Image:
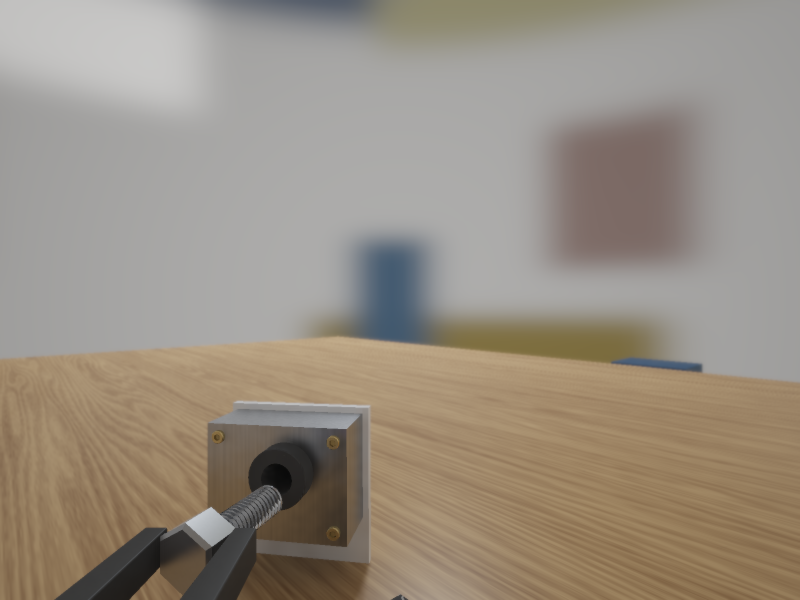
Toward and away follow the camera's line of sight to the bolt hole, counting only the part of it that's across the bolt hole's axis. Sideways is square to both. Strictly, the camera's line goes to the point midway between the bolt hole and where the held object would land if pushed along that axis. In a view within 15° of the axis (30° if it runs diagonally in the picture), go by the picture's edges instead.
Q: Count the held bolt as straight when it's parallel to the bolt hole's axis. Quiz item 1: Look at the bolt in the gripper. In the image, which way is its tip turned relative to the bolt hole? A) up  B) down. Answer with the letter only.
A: B
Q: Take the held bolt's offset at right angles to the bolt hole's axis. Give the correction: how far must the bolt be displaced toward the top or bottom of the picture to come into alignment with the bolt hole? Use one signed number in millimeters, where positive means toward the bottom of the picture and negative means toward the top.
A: -4 mm
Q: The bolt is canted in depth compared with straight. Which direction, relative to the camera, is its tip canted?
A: Toward the camera
